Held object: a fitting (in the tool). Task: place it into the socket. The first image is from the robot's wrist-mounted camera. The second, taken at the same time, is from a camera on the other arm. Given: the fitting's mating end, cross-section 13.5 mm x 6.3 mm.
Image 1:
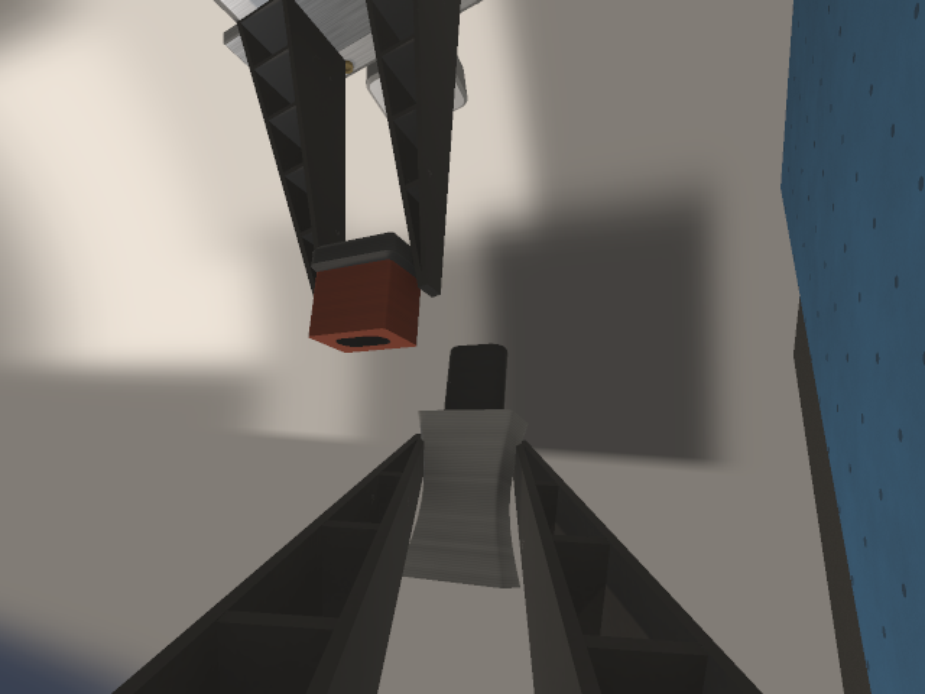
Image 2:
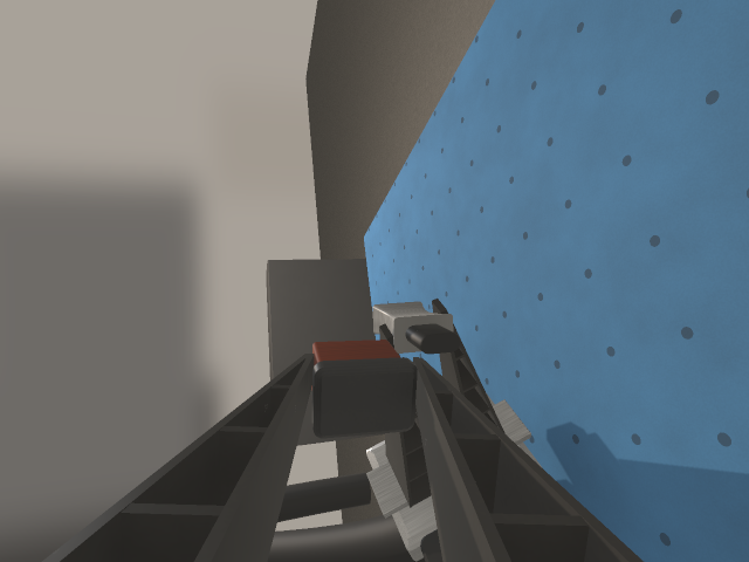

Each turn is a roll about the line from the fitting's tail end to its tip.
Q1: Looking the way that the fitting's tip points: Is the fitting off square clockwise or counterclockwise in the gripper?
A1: counterclockwise
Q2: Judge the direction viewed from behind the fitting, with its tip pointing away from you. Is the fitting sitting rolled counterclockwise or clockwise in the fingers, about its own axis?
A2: counterclockwise
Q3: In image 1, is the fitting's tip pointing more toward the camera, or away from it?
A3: away
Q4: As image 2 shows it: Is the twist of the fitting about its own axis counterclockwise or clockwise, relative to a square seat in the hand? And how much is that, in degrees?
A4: 22° clockwise
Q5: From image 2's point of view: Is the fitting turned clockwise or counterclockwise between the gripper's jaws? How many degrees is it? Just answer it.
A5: 22° clockwise
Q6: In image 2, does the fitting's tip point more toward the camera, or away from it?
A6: toward
